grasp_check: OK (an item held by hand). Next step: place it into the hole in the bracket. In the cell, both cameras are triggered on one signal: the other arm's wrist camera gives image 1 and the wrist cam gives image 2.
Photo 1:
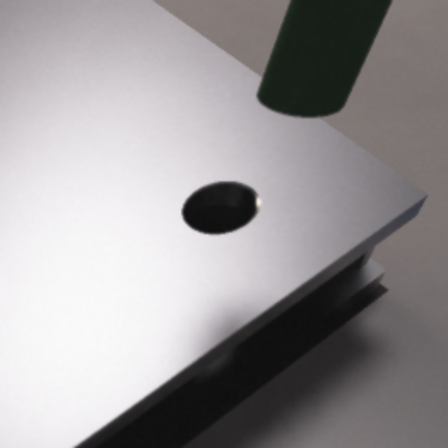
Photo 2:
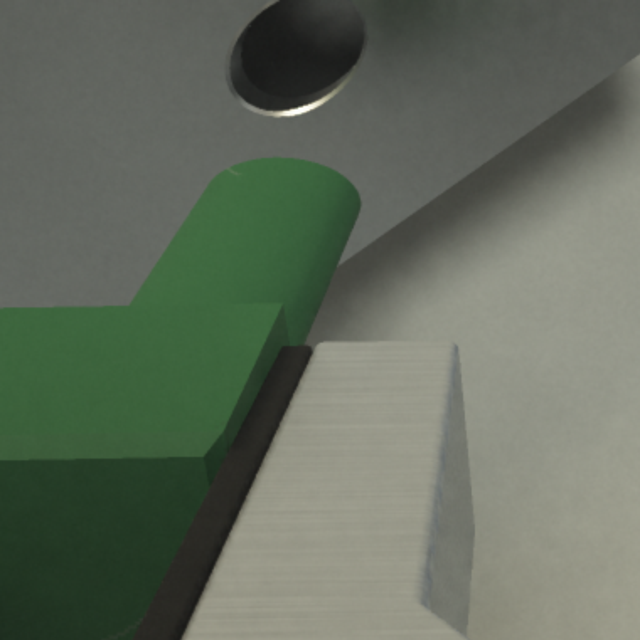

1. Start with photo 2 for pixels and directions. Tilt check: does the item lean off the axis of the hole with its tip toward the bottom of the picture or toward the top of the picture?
Up

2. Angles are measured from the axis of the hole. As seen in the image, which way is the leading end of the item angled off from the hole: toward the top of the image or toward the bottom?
top

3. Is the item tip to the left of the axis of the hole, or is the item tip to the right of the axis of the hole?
Right

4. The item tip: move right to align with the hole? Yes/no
No

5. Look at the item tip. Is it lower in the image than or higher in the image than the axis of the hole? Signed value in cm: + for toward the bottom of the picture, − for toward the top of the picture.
0.58

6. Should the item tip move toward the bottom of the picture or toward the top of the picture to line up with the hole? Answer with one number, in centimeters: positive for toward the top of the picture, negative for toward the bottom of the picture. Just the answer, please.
0.58

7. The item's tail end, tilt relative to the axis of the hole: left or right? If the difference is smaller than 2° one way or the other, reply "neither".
neither

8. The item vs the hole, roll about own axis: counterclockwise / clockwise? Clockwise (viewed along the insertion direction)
Clockwise
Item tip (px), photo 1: (301, 98)
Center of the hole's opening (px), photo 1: (221, 207)
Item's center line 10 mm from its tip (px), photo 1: (324, 41)
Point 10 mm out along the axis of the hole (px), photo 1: (236, 162)
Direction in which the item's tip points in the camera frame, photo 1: [-0.12, 0.55, 0.83]
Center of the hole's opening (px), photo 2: (295, 53)
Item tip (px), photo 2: (282, 202)
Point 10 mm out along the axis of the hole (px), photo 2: (274, 81)
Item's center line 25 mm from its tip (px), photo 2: (212, 333)
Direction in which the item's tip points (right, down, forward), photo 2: [-0.02, -0.50, 0.86]
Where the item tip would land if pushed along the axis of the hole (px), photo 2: (339, 108)
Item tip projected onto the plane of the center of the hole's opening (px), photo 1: (250, 231)

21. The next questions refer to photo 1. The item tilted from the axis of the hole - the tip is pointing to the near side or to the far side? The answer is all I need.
Far side
